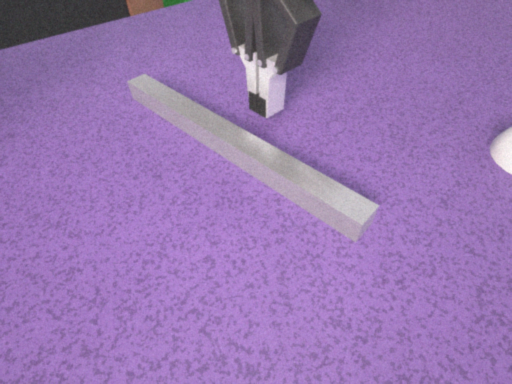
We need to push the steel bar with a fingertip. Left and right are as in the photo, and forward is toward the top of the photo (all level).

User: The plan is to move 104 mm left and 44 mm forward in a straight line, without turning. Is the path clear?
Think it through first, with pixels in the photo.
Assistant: Path of the gripper's tip: (266, 108) to (155, 84)
Height above the table: 13 mm to 13 mm
After 79 mm, a finger hits the steel bar at (180, 93).
Answer: No
